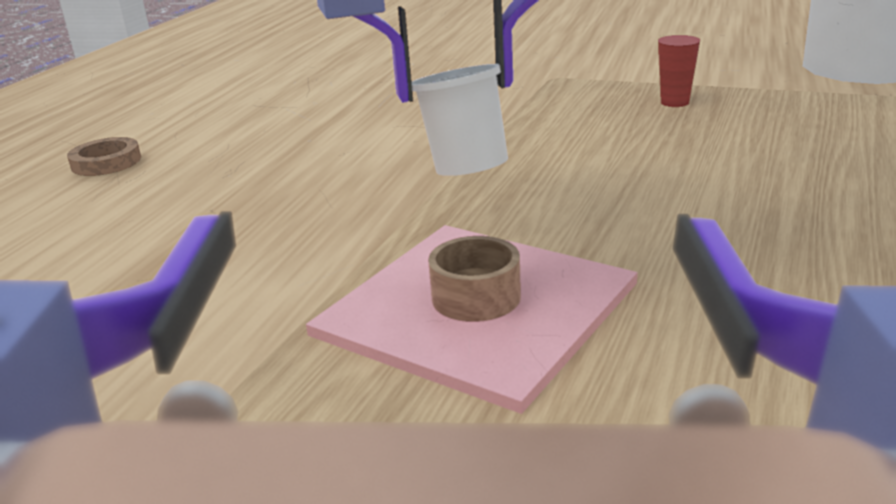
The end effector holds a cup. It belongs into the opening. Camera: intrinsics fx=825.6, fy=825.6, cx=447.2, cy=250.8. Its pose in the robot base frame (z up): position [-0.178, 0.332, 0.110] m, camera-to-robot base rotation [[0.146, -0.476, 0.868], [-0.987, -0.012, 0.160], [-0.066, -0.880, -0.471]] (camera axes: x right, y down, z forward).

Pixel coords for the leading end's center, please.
(472, 164)

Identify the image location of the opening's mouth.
(473, 256)

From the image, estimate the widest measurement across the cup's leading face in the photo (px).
73 px

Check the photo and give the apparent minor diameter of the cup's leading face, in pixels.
15 px

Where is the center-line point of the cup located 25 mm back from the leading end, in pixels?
(456, 87)

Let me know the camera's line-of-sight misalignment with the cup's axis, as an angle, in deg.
77.8°

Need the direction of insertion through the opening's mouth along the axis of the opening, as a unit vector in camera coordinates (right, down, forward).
[0.07, 0.88, 0.47]

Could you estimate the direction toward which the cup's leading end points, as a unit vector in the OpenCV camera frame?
[0.20, 0.93, 0.30]

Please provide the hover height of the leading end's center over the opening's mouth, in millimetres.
31 mm

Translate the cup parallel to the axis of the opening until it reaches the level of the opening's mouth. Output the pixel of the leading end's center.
(476, 248)

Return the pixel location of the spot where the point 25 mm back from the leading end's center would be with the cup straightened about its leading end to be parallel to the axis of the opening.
(467, 89)

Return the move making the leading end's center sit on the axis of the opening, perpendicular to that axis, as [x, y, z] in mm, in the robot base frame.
[-5.5, 0.3, 0.0]

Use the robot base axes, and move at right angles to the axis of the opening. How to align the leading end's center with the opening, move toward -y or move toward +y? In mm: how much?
0 mm

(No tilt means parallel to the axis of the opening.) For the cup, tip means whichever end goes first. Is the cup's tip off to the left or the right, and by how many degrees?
The right, 7.9°

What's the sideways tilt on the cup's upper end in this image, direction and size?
Left, 7.9°

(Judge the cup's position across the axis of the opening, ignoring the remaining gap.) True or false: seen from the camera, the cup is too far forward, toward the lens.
False

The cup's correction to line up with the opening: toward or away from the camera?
Toward

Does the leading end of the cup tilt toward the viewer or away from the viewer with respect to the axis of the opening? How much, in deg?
Toward, 10.0°

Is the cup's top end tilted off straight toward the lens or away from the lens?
Away from the lens, 10.0 degrees.

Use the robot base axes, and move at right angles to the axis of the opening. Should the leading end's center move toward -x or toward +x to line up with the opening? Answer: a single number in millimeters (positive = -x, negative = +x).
5

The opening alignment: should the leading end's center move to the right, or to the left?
Left

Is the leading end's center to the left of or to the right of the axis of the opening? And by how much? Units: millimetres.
Right, 1 mm
